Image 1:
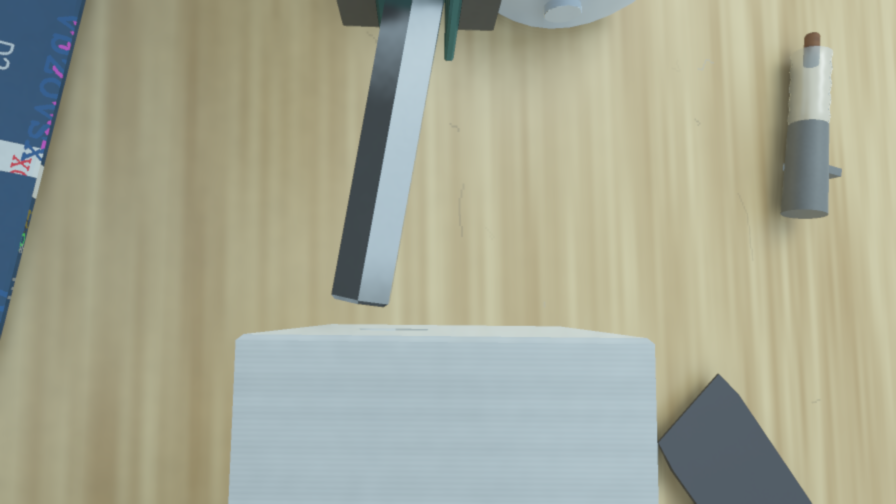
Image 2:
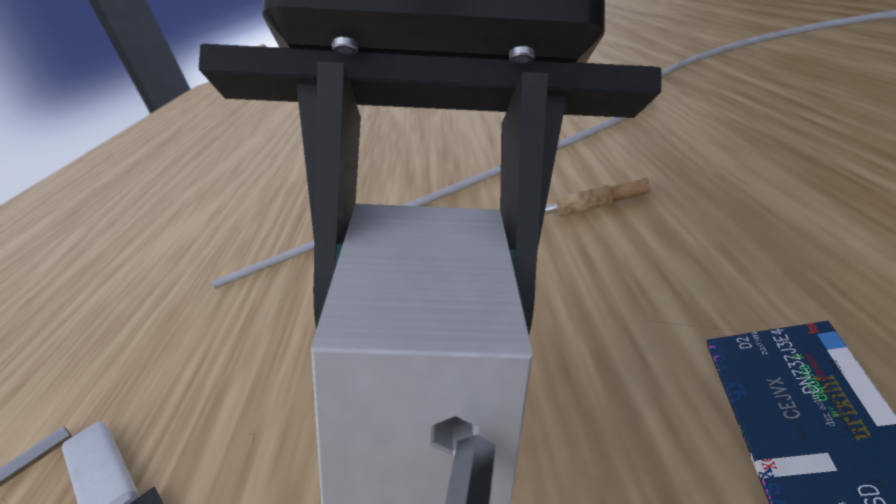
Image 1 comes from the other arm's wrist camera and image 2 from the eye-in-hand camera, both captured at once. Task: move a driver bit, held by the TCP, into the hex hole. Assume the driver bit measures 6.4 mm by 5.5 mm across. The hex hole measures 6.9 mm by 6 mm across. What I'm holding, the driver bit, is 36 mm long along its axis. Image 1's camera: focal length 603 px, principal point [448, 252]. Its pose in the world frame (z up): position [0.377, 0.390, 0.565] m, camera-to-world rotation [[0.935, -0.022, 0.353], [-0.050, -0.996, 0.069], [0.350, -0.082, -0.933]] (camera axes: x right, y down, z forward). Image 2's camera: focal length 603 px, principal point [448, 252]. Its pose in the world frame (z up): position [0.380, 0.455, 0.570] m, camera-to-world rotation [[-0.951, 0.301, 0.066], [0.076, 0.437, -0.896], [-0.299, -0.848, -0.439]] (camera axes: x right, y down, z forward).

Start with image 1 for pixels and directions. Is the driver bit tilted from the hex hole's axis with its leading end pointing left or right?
left
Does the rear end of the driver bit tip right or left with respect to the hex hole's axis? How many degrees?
right, 9 deg
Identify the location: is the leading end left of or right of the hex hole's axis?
left
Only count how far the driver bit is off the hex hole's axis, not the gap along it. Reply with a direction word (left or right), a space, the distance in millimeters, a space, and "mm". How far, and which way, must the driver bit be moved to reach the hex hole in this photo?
right 3.1 mm
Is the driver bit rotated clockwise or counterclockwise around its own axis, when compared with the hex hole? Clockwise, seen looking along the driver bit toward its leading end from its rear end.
counterclockwise
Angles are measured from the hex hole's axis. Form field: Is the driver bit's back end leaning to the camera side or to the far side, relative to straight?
The back end leans 5° to the camera side.
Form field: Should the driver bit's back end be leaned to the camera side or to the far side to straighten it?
The back end should be leaned 5° to the far side.
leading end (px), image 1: [360, 302]
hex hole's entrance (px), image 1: [392, 329]
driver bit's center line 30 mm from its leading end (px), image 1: [415, 3]
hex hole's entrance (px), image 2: [454, 436]
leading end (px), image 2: [476, 450]
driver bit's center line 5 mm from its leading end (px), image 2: [472, 474]
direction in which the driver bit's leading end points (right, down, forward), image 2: [0.15, -0.38, 0.91]
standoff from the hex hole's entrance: 2.6 mm
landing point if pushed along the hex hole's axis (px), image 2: [475, 436]
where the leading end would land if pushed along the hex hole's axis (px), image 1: [360, 329]
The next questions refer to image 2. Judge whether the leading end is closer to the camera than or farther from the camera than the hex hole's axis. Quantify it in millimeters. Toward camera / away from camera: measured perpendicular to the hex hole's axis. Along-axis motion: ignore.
farther, 0.3 mm
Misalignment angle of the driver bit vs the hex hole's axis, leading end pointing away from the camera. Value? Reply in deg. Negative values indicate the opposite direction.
5
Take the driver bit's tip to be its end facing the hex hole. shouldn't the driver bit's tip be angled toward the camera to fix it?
yes
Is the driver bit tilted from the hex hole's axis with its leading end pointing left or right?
right
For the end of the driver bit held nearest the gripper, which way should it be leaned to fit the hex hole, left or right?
right
